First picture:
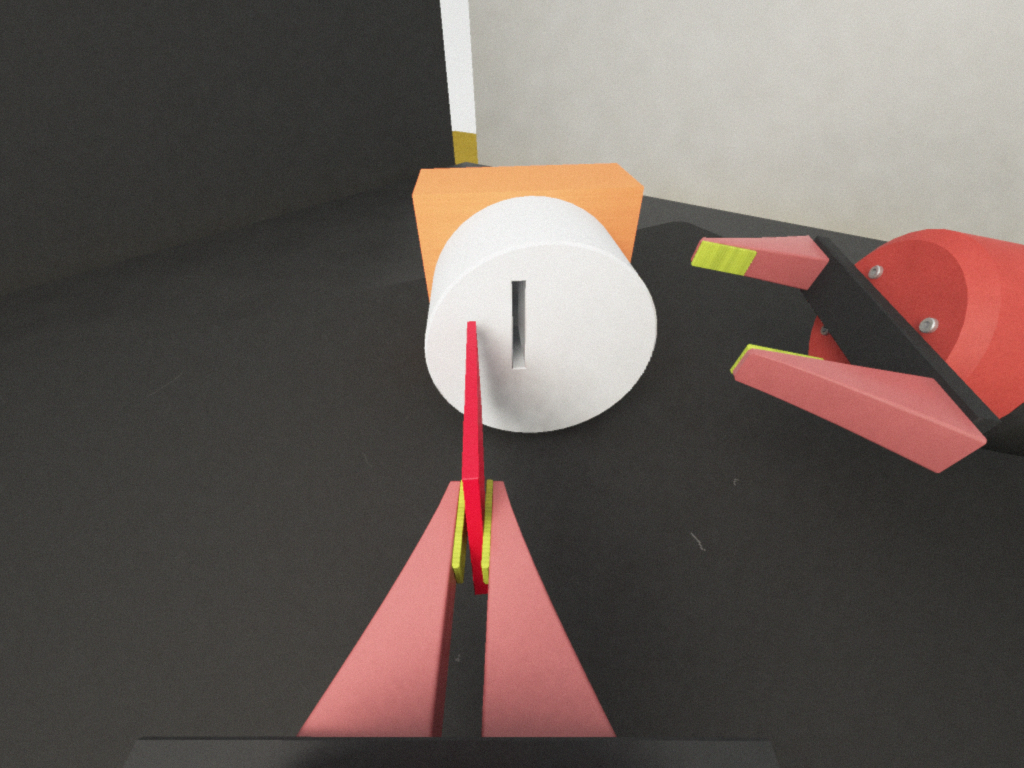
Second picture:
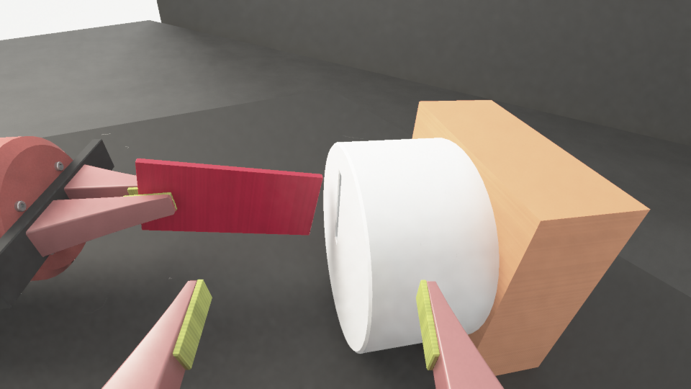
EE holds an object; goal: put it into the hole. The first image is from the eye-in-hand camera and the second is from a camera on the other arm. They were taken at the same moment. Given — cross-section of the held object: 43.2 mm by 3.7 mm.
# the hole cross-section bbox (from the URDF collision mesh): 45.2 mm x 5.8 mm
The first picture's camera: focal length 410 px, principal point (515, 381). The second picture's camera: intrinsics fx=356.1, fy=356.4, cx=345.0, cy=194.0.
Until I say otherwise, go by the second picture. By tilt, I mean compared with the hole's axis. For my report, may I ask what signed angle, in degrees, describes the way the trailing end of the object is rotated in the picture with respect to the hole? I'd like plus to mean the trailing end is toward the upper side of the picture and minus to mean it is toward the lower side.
+7.7°
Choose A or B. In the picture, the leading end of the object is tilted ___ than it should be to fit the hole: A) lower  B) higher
A
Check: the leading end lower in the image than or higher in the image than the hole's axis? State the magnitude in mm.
higher, 2.7 mm
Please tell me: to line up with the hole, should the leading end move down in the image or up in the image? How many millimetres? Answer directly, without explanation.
down, 2.7 mm
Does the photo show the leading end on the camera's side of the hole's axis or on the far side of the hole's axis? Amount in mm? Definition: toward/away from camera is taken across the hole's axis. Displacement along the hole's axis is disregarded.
far side, 24.2 mm
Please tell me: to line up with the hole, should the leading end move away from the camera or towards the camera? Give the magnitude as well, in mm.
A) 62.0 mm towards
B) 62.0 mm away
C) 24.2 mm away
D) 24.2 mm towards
D
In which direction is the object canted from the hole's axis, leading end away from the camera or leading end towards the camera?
away
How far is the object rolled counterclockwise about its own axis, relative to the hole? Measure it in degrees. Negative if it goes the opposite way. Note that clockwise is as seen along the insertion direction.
-0.4
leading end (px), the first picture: (474, 366)
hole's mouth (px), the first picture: (519, 328)
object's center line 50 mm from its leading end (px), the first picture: (475, 435)
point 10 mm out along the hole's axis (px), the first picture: (521, 341)
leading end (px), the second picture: (315, 206)
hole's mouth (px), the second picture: (337, 209)
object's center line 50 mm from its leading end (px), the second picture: (227, 201)
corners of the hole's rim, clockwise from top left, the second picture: (338, 170), (341, 176), (336, 243), (334, 236)
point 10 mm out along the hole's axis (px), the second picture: (319, 210)
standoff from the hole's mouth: 8.8 mm
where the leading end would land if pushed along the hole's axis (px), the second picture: (329, 205)
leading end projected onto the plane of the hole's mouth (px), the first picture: (474, 354)
